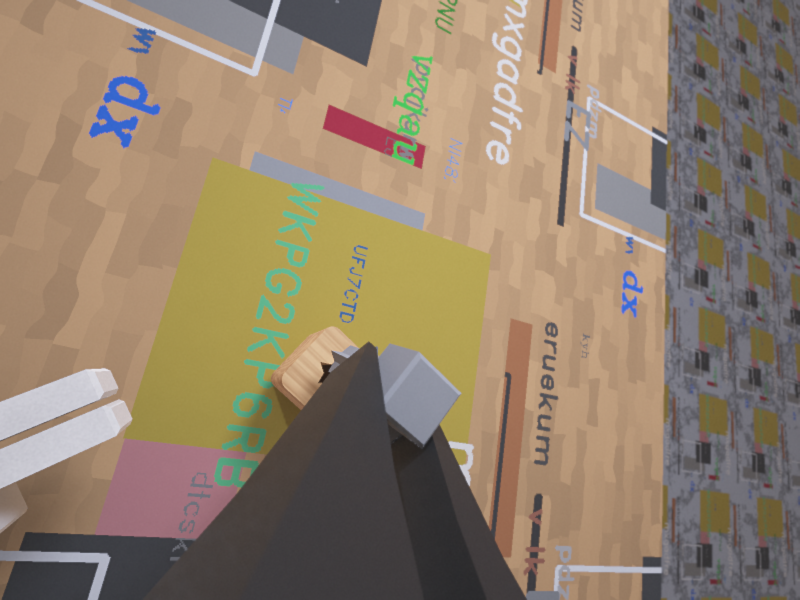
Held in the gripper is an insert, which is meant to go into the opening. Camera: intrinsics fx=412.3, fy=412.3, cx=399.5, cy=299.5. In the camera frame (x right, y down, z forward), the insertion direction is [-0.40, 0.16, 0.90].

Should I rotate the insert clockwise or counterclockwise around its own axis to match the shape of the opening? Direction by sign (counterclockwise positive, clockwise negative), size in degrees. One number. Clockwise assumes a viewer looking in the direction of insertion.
-4
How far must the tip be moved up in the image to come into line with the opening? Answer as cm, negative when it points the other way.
-0.46
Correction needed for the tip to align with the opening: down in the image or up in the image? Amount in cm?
down, 0.46 cm
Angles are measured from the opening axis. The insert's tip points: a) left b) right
a
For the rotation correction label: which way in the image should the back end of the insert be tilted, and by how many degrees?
Left, 2°
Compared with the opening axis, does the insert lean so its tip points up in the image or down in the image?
up
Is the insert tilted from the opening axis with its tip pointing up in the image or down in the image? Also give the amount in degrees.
up, 10°
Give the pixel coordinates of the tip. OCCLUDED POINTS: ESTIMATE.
[343, 361]
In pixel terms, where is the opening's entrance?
[333, 374]
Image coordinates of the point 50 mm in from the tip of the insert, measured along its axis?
[402, 391]
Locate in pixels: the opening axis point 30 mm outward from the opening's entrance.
[356, 374]
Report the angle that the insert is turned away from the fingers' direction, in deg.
32°
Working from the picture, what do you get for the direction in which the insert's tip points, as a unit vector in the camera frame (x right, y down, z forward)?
[-0.43, -0.02, 0.90]
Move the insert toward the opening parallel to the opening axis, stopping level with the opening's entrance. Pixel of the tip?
[335, 362]
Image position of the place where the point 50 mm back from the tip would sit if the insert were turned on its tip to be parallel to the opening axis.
[396, 356]
